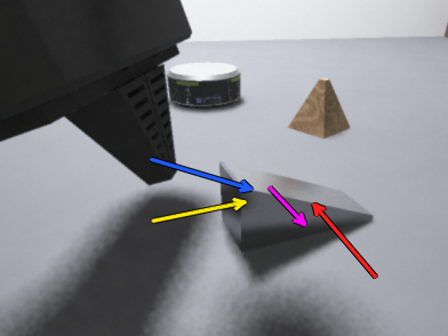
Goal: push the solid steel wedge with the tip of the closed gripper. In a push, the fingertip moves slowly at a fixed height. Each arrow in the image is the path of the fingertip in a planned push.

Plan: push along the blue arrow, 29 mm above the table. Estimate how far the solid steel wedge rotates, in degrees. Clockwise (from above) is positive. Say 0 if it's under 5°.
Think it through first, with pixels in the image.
The push goes from [151, 159] to [250, 188].
In the image, it goes mostly right.
The center of mass is at [280, 205]. Projected to the push's height, it's at [281, 178].
The push's line passes below the center of mass.
Pushing right, below the center of mass, turns it counterclockwise.
Answer: -18
